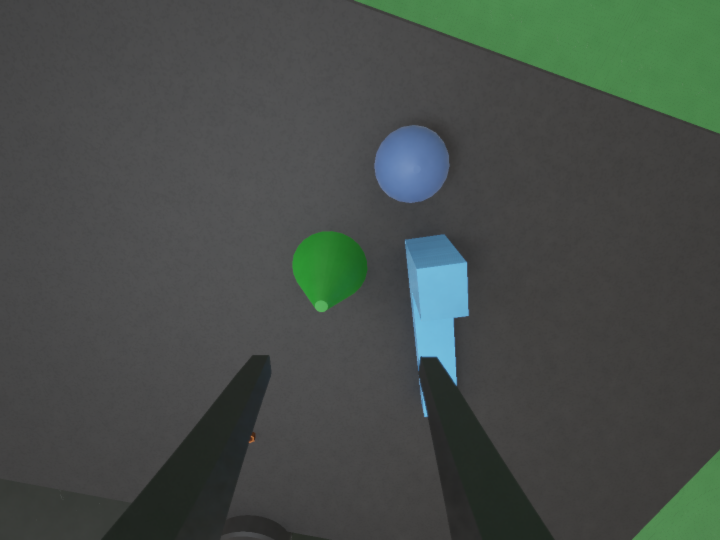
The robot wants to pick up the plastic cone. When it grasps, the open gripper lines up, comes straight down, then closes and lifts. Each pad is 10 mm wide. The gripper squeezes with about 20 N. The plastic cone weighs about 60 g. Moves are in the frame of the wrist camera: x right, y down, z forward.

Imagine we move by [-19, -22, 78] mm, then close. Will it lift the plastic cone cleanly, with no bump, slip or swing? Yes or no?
Yes

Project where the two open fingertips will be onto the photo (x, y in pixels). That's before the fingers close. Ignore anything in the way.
[273, 295] and [368, 295]
